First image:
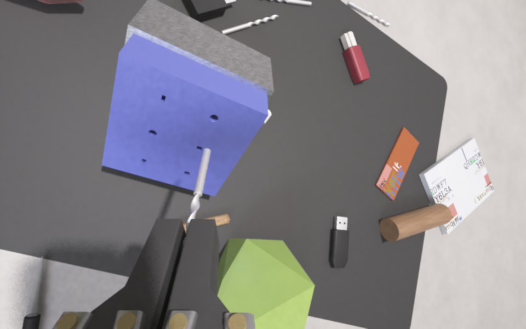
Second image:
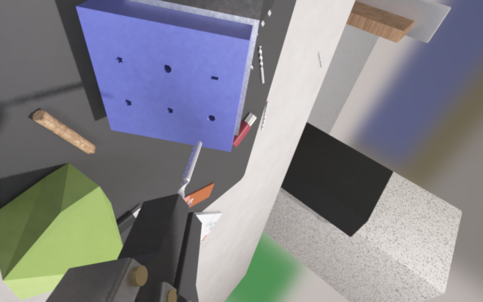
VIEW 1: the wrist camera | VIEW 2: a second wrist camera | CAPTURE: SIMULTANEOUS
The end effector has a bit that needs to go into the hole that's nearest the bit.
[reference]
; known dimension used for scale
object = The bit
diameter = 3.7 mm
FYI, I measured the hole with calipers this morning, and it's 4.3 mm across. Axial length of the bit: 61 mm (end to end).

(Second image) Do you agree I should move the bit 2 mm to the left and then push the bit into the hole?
No. That move goes the wrong way. Swing the bit's tail end 2° away from the viewer, pivoting on its leading end. Shift the bit 2 mm to the right. Then guide it straight in.

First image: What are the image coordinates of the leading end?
[207, 150]

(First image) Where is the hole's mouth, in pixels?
[214, 118]

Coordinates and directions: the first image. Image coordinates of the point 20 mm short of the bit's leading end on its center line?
[200, 181]

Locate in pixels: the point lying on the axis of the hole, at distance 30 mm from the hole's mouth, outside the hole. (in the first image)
[208, 157]

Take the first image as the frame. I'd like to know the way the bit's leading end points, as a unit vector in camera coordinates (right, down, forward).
[0.01, -0.72, 0.69]

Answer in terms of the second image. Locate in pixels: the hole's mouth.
[211, 118]

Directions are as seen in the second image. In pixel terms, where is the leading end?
[198, 142]

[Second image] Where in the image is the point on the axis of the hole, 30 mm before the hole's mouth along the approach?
[200, 152]

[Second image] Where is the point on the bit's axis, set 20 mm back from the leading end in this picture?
[189, 169]

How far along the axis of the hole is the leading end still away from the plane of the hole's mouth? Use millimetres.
23 mm

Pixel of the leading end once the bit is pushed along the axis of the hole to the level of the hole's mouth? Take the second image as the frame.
[207, 117]

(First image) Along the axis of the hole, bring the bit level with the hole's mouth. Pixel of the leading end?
[211, 121]

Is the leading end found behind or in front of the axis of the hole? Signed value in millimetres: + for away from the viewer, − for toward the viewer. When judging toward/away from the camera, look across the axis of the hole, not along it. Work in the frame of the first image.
2

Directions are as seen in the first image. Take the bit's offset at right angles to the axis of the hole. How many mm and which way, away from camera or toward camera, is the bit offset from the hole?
2 mm away from the camera.
